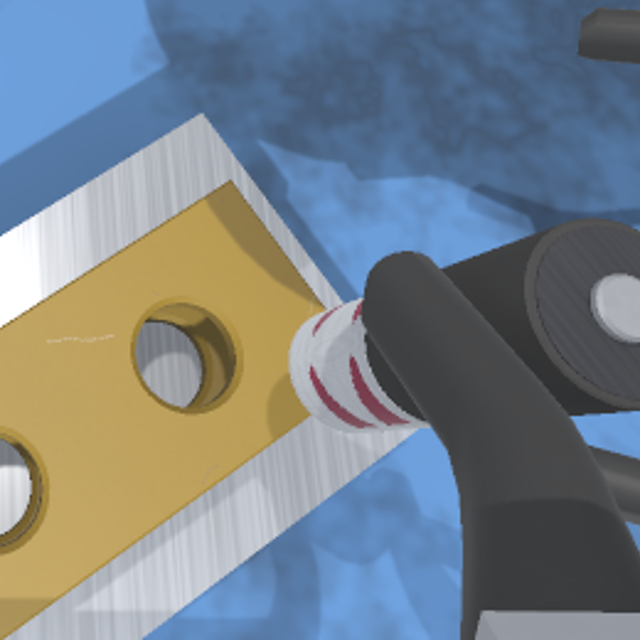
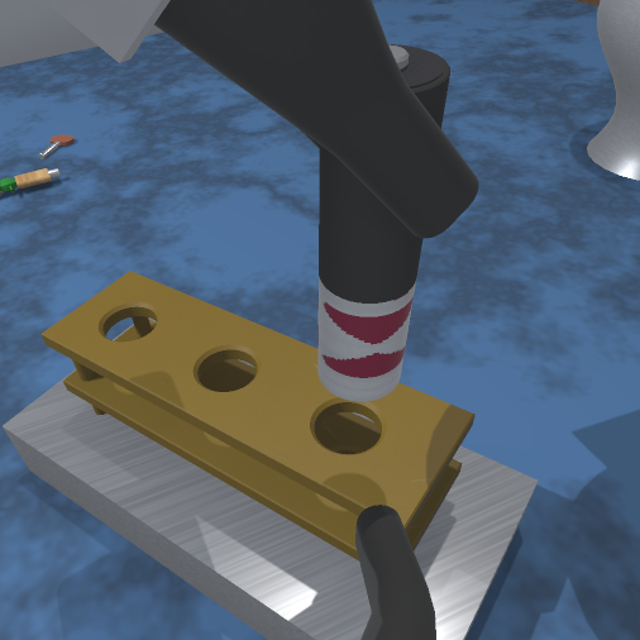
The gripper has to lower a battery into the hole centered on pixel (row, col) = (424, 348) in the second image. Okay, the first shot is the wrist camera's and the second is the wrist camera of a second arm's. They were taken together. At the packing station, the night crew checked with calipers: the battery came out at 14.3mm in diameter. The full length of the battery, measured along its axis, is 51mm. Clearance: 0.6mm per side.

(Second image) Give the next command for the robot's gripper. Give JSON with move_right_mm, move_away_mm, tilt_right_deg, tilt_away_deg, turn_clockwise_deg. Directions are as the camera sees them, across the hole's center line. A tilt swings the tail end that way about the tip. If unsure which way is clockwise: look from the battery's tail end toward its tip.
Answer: {"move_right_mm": -1.7, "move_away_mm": 13.1, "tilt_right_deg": -1, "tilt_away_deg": 2, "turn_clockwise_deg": 0}
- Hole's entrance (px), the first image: (187, 353)
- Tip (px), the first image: (344, 370)
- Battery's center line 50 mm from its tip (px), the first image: (620, 309)
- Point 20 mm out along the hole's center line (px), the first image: (220, 337)
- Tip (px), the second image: (358, 371)
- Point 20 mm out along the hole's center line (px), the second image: (349, 361)
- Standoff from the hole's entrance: 30.0 mm
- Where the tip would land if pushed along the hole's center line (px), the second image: (354, 472)
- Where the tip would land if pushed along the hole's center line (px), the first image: (270, 388)
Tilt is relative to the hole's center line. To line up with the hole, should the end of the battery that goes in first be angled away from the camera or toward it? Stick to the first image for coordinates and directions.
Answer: away
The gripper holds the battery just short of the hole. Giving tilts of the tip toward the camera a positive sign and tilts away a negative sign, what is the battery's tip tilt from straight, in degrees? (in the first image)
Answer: +3°
